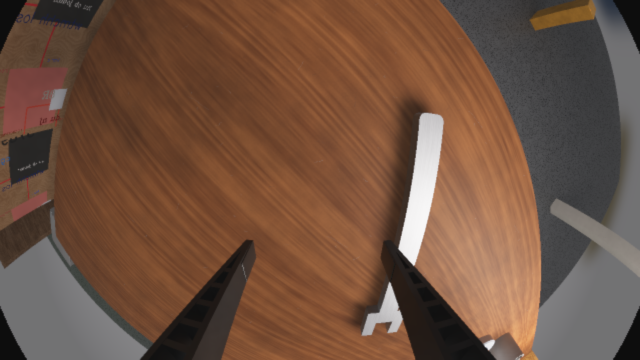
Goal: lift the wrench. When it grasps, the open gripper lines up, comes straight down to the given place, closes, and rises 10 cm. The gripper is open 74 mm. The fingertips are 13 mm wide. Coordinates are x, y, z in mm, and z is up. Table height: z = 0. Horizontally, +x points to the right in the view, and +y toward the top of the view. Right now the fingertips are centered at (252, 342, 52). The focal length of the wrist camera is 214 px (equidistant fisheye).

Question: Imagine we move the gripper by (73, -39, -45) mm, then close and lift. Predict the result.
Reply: It's held firmly, and lifts cleanly.

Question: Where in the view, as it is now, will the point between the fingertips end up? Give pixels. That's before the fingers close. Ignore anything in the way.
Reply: (402, 253)

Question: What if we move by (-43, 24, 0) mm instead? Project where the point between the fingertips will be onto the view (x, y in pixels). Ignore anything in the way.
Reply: (239, 212)

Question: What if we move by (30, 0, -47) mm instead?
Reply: (357, 213)
